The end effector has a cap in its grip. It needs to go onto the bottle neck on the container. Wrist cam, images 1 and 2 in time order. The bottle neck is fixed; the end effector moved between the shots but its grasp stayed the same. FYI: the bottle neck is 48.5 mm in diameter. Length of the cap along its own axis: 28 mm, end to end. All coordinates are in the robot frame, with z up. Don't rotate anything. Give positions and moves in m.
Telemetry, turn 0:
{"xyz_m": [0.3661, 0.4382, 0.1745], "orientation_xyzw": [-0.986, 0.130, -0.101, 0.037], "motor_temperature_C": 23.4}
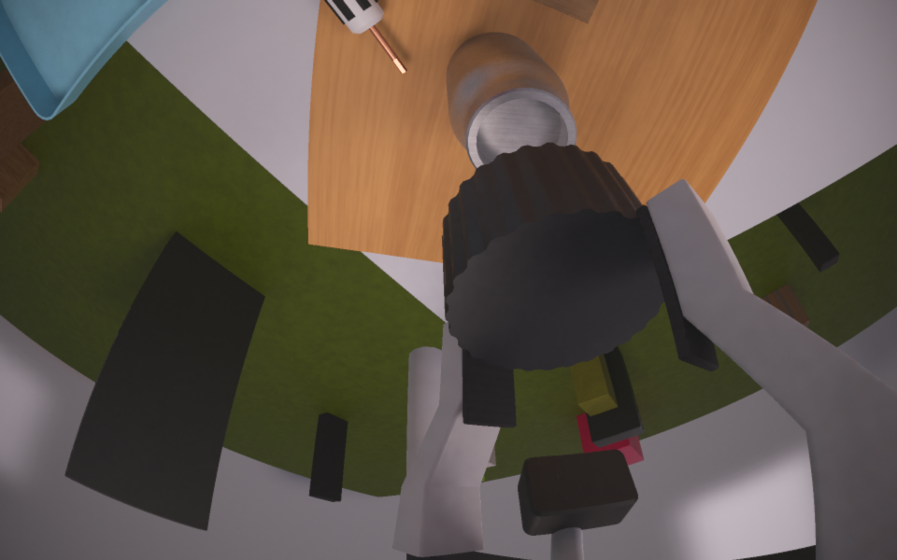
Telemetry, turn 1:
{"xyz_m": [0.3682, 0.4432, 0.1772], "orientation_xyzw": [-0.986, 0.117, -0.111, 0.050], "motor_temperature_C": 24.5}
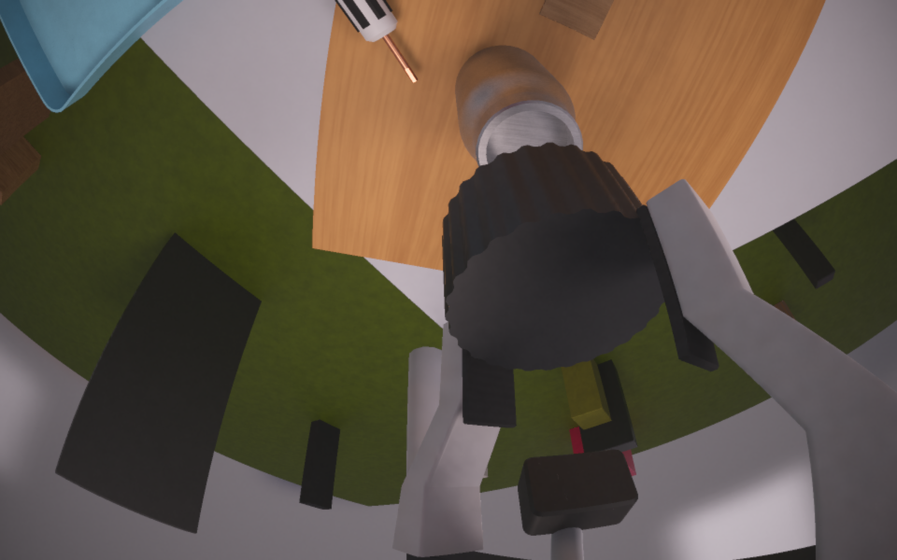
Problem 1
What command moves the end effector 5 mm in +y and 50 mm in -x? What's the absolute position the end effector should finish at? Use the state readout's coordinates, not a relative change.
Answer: [0.3182, 0.4482, 0.1772]
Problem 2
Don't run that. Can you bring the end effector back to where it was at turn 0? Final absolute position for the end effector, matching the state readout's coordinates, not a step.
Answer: [0.3661, 0.4382, 0.1745]
